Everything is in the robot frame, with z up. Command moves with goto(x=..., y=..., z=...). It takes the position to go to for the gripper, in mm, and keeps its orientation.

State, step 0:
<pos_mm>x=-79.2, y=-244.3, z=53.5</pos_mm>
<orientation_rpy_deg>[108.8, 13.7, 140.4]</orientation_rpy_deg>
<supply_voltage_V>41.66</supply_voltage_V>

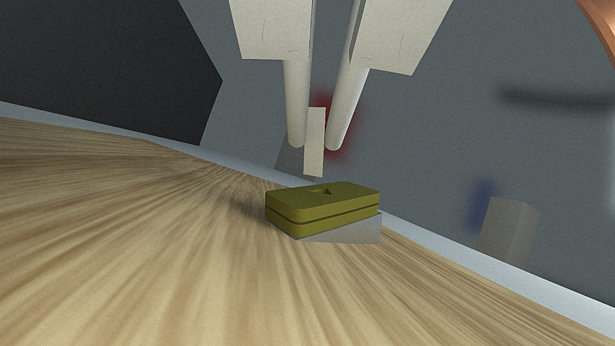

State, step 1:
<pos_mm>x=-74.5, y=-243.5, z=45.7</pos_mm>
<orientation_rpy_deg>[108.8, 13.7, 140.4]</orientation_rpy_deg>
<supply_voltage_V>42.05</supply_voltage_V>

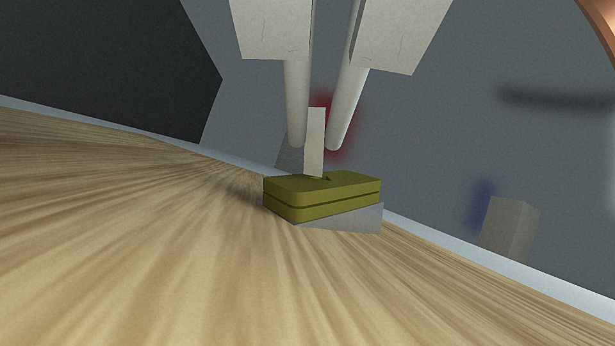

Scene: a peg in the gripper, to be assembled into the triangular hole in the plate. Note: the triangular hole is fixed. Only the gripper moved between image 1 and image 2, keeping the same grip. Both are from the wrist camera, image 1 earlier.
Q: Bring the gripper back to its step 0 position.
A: goto(x=-79.2, y=-244.3, z=53.5)

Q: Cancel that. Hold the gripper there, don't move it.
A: goto(x=-74.5, y=-243.5, z=45.7)
